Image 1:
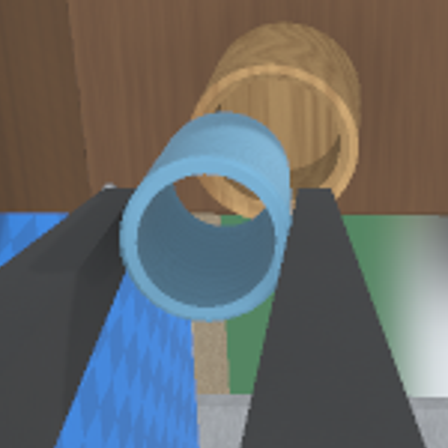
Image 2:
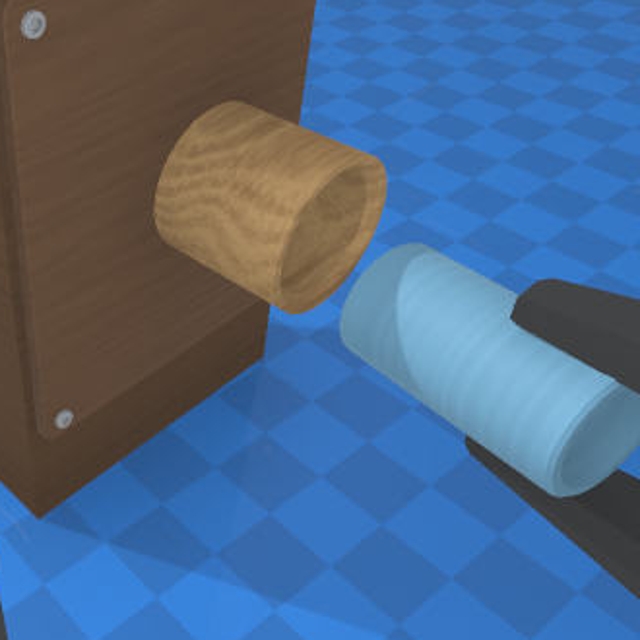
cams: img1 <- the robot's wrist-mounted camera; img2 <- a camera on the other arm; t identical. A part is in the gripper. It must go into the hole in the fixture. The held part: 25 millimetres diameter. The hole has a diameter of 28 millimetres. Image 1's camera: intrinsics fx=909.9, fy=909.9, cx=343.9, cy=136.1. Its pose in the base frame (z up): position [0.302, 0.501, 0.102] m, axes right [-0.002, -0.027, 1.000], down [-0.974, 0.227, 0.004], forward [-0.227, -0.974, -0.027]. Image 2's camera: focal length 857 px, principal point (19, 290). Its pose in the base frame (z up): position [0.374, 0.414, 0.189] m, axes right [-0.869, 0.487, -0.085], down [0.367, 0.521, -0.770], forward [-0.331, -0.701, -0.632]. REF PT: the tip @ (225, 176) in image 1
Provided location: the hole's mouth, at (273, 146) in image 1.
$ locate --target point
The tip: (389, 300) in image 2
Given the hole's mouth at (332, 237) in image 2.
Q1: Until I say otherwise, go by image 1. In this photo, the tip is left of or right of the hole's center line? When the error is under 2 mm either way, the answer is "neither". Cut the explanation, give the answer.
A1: Left
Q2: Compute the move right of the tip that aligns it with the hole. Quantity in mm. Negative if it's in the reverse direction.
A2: 7
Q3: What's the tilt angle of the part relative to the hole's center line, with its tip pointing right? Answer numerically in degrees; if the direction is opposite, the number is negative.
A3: -1
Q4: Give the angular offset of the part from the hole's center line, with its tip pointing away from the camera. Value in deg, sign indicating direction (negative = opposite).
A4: 13
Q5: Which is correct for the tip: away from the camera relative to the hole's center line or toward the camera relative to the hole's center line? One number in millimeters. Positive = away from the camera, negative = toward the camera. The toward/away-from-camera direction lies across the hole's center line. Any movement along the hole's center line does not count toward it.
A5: 3
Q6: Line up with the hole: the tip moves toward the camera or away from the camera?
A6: Toward
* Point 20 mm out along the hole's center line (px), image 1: (262, 187)
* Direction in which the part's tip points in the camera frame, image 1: [-0.07, -0.17, 0.98]
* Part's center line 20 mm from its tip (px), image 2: (474, 352)
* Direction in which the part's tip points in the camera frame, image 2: [-0.42, -0.47, 0.78]
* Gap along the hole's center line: 15 mm
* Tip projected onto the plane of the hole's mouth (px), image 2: (327, 267)
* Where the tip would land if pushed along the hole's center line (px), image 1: (235, 147)
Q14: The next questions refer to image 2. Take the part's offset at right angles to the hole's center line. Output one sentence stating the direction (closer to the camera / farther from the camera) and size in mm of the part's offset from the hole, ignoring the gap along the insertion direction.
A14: The part is 5 mm farther from the camera.
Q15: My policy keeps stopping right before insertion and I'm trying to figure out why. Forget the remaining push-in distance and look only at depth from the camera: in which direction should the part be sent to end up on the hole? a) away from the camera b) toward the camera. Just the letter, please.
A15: b
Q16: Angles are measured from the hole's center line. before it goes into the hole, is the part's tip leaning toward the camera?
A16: no
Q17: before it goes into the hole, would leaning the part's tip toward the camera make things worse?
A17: no
